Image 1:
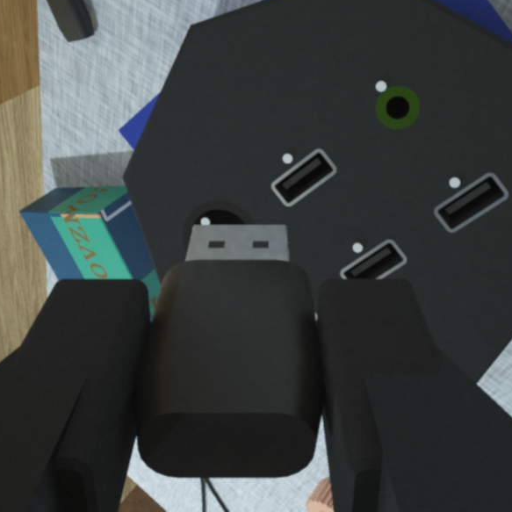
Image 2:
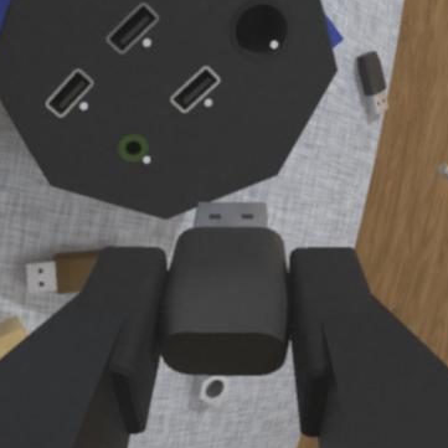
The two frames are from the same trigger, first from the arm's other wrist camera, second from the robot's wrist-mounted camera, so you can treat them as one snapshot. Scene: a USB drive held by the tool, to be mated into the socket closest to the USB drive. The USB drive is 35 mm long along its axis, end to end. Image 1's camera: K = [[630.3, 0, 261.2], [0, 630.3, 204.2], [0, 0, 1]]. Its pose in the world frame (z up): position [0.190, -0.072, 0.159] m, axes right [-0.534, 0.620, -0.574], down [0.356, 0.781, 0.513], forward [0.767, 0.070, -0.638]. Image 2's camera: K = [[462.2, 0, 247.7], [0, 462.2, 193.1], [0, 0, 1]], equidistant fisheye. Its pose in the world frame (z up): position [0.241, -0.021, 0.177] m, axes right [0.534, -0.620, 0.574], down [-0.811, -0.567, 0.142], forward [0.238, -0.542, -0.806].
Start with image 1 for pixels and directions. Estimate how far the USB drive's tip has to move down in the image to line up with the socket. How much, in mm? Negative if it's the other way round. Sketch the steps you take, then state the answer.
Tip at (240, 239), socket at (303, 178)
Gap along the axis ≈ 52.6 mm
Pushed straight in, it lands at (308, 157)
Its miss has a component of 21.2 px up in the image
Scale that way ≈ 4.68 px/mm
Offset = 21.2 / 4.68 = 4.5 mm
So: 4.5

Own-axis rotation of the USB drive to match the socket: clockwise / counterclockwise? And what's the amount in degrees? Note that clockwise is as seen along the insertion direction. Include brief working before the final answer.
Across its tip, its midline runs from (194, 239) to (286, 239)
Matched to the socket, that would run from (206, 265) to (275, 211)
So it's rolled about 41° clockwise
So: Counterclockwise, 41°

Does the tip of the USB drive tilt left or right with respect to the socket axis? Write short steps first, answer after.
Tip at (240, 239)
30 mm back along its center line: (229, 400)
If it were straight, that would be at (145, 353)
The difference has a component of 78.6 px right
At about 11.13 px/mm, that's 78.6 / 11.13 = 7.1 mm
Its rear end leans asin(7.1 / 30) = 14° that way, so its tip points left
So: Left

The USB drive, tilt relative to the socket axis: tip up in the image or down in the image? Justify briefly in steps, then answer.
Tip at (240, 239)
30 mm back along its center line: (229, 400)
If it were straight, that would be at (145, 353)
The difference has a component of 43.8 px down in the image
At about 10.32 px/mm, that's 43.8 / 10.32 = 4.2 mm
Its rear end leans asin(4.2 / 30) = 8° that way, so its tip points up in the image
So: Up

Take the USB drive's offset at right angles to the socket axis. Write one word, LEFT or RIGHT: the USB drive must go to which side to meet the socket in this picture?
LEFT

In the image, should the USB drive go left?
Yes

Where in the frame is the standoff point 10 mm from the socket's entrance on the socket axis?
(294, 190)

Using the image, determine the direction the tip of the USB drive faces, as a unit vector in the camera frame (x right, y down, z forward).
[0.00, -0.41, 0.91]

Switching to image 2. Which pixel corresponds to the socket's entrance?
(195, 89)

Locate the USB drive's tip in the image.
(232, 212)

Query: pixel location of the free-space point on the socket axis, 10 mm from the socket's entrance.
(200, 102)

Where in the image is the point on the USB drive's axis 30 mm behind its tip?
(225, 325)

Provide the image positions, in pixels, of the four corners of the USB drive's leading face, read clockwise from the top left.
(197, 201), (266, 201), (266, 224), (199, 224)

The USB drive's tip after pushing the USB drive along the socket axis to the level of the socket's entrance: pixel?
(192, 105)
